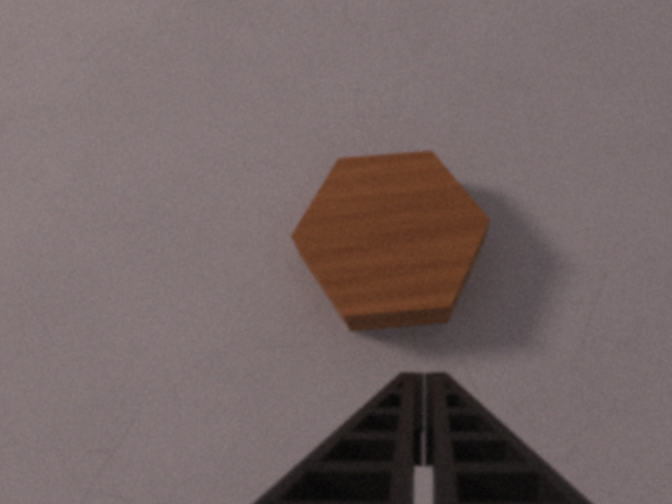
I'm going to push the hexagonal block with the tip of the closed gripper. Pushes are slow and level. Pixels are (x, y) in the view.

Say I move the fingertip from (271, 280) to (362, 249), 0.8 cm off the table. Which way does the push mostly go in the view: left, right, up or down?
right

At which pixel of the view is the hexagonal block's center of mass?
(392, 238)

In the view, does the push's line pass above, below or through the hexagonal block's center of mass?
Through it

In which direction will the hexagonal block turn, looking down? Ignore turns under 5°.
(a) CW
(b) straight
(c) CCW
b
